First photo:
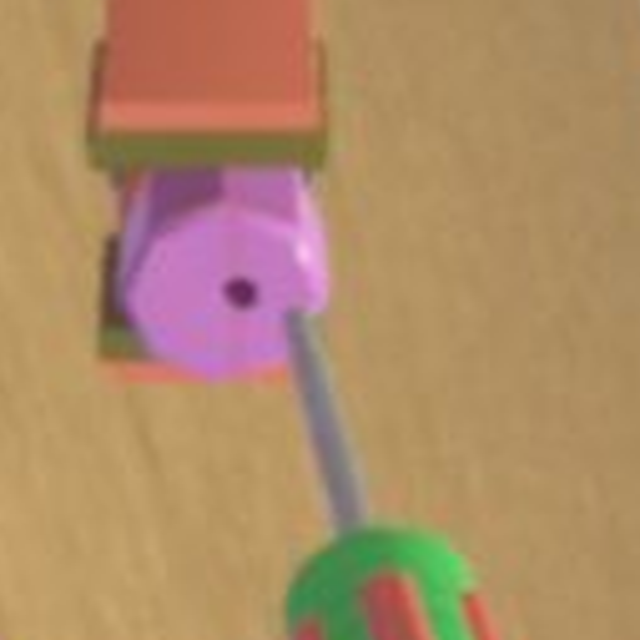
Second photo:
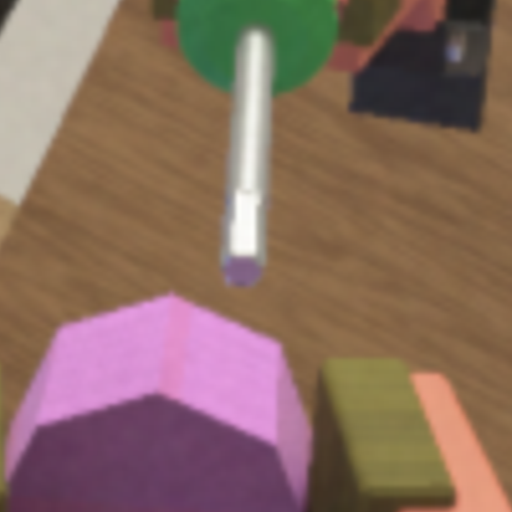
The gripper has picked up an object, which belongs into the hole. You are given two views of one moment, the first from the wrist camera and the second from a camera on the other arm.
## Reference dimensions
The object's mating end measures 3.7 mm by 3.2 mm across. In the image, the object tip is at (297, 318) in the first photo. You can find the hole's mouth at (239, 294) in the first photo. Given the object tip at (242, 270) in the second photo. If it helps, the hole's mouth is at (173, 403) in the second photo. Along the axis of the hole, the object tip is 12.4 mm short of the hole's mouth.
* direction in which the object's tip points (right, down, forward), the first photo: [-0.14, -0.64, 0.75]
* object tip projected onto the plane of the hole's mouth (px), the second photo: (237, 341)
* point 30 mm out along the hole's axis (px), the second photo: (193, 241)
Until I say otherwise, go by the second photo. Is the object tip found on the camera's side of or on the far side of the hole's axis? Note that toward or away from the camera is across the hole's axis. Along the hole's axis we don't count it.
camera's side
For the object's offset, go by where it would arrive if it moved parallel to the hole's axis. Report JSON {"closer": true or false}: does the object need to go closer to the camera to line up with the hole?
{"closer": false}
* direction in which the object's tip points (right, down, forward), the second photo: [-0.15, 0.57, -0.81]
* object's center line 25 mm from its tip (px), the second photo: (250, 125)
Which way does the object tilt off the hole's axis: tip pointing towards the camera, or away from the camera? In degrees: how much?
7° away
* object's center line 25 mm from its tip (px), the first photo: (336, 457)
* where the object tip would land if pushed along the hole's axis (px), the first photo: (293, 258)
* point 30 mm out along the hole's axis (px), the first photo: (241, 452)
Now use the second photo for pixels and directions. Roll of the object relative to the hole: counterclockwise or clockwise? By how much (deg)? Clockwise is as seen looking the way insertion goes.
Hard to tell from this view: probably between 18° clockwise and 12° counterclockwise. I'd look again from closer, or from another side.
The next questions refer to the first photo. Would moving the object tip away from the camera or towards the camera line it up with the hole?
away
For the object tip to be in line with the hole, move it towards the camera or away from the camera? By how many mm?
4 mm away
